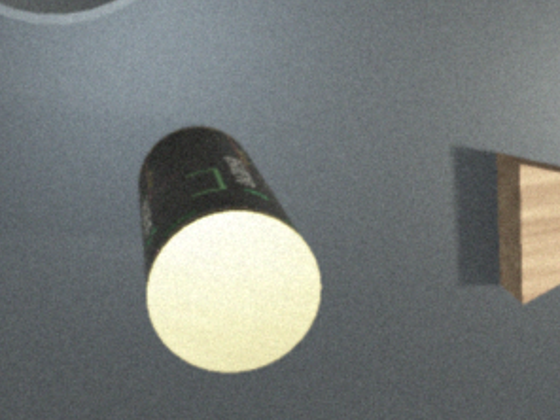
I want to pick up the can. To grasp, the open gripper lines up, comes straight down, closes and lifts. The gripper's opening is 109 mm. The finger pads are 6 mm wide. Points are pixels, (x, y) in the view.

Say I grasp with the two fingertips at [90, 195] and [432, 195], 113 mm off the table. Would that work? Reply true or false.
false
